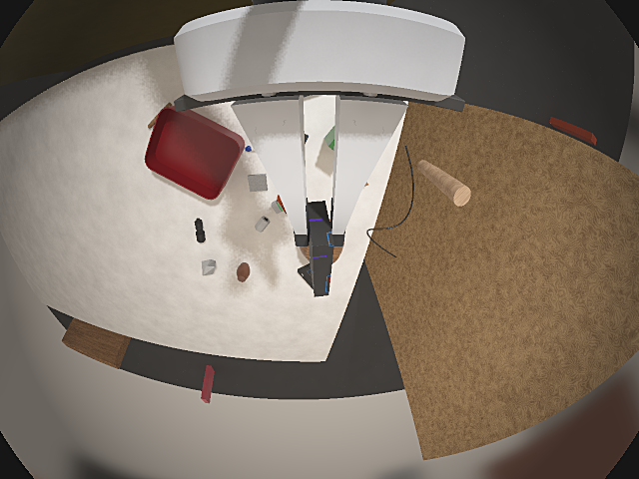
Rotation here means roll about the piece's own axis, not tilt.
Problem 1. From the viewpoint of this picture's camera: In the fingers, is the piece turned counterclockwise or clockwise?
counterclockwise
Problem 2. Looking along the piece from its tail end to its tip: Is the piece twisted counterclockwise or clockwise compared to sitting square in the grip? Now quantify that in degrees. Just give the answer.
7.5 degrees counterclockwise
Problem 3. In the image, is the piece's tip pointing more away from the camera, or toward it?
away
